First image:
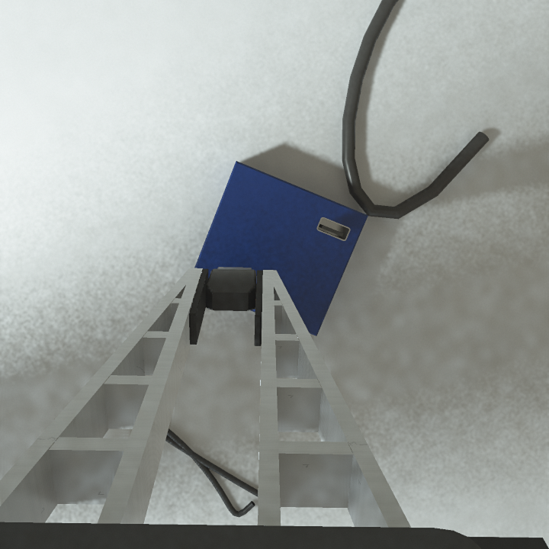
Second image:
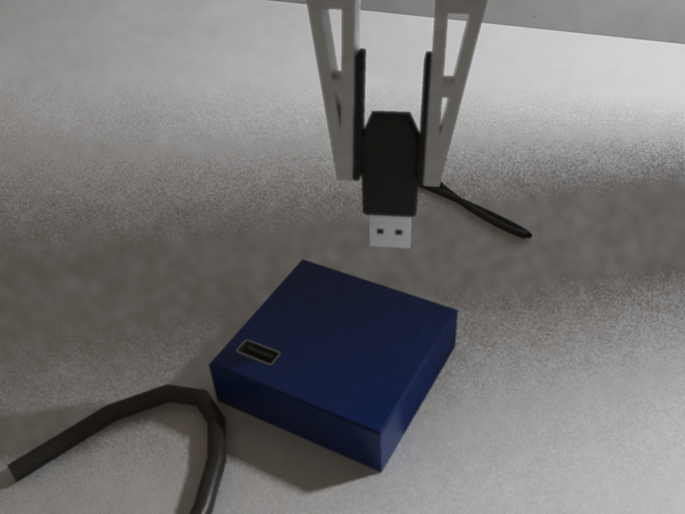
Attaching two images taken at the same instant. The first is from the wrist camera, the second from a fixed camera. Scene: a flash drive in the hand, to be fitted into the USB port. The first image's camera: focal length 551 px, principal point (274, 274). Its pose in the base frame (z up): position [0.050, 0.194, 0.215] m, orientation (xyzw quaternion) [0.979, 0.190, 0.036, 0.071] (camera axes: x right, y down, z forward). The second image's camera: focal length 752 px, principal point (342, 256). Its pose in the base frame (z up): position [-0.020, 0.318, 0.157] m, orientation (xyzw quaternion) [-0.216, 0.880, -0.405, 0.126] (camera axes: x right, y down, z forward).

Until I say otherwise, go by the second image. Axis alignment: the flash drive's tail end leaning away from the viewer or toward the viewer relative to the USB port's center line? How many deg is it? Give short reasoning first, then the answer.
If it were straight, the flash drive would be seen about 51° from end-on
It's seen about 54° from end-on
Its tail end leans 54 - 51 = 3° away from the viewer, so its leading end points toward the viewer
Answer: away, 3°
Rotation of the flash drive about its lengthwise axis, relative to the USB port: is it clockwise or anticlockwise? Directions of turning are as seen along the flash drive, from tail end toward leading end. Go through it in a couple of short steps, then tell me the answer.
Across its leading end, its midline runs from (369, 242) to (410, 244)
Matched to the USB port, that would run from (371, 238) to (409, 248)
So it's rolled about 21° anticlockwise
Answer: anticlockwise
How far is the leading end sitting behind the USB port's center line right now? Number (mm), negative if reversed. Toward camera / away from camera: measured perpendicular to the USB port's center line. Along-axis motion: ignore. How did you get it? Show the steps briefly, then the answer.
Leading end at (390, 243), USB port at (258, 352)
Gap along the axis ≈ 35.1 mm
Pushed straight in, it lands at (391, 328)
Its miss has a component of 11.2 px away from the viewer
Scale that way ≈ 2.28 px/mm
Offset = 11.2 / 2.28 = 4.9 mm
Answer: 4.9
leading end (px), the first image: (234, 273)
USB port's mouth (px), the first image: (333, 229)
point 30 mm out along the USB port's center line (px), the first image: (345, 234)
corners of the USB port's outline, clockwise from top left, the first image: (322, 217), (349, 229), (344, 240), (317, 229)
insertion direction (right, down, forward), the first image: [-0.04, -0.15, 0.99]
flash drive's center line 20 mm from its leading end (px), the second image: (390, 184)
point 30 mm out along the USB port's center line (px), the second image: (246, 280)
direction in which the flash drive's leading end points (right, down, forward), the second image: [0.04, 0.80, 0.60]
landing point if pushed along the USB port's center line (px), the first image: (237, 260)
